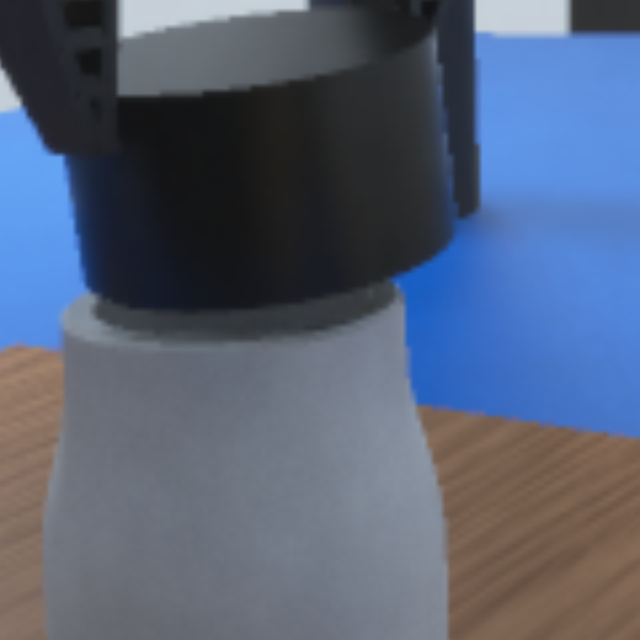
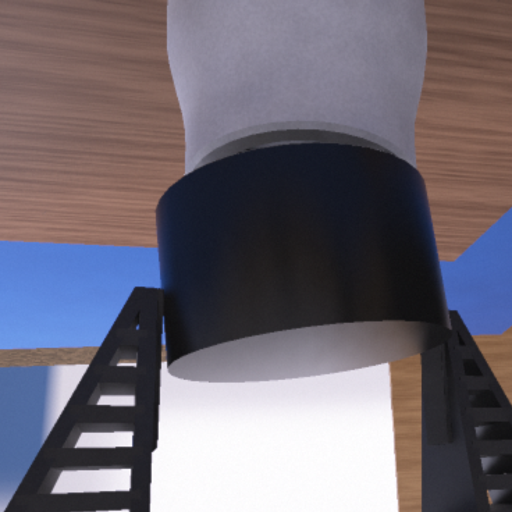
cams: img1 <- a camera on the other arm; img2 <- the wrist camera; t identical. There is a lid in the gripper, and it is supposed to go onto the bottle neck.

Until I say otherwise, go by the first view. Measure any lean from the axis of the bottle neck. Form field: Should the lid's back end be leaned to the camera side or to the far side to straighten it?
The back end should be leaned 4° to the far side.
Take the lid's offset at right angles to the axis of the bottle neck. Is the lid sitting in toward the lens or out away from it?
in
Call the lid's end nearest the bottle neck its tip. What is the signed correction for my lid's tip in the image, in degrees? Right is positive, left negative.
-5°
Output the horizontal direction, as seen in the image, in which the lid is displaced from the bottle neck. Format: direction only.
right
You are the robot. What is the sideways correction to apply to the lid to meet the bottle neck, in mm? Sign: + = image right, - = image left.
-6 mm
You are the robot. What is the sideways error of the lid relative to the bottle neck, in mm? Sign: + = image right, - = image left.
+6 mm
